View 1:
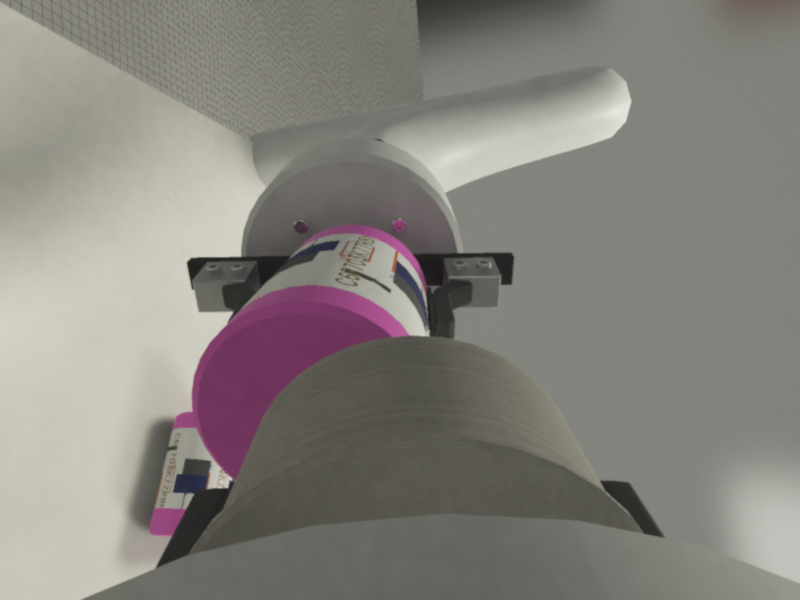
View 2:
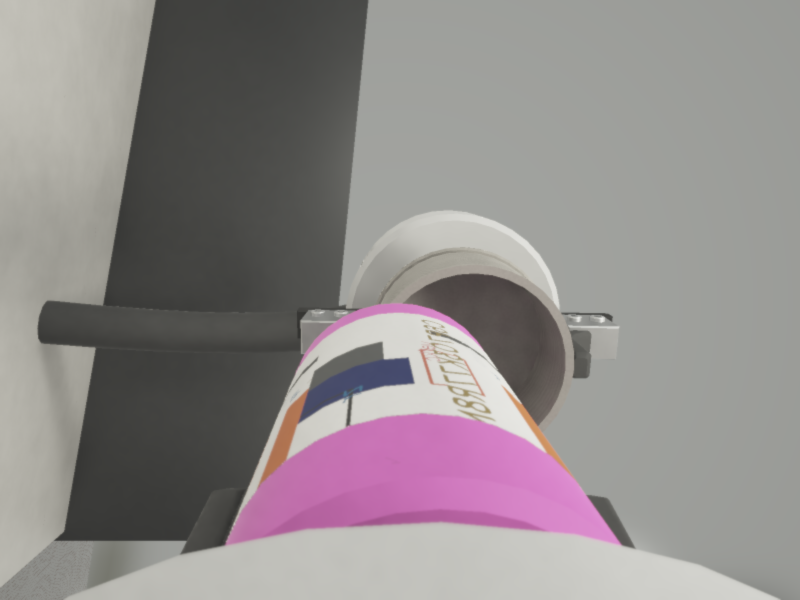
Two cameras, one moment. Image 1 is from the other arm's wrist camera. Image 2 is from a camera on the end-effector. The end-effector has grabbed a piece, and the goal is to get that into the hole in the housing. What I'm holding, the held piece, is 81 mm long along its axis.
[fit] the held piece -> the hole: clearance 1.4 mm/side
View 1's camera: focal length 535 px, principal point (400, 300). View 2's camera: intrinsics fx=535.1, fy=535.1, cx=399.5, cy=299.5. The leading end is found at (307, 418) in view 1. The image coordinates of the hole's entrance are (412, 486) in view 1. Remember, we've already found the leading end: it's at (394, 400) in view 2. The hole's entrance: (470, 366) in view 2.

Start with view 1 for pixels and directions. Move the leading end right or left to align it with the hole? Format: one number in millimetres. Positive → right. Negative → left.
+21.0

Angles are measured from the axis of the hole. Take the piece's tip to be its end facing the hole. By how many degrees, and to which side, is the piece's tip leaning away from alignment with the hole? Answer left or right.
3 degrees, left

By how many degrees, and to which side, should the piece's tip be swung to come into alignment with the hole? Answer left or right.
3 degrees, right

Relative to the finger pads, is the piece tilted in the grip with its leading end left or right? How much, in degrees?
Left, 3 degrees
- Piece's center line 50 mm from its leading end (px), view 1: (342, 327)
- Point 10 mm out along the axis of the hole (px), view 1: (410, 452)
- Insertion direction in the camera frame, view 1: [0.01, 0.33, -0.95]
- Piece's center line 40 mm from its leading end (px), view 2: (405, 490)
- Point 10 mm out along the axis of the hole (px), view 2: (475, 379)
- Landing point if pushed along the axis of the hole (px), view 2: (395, 375)
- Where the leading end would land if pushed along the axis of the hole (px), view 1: (291, 474)
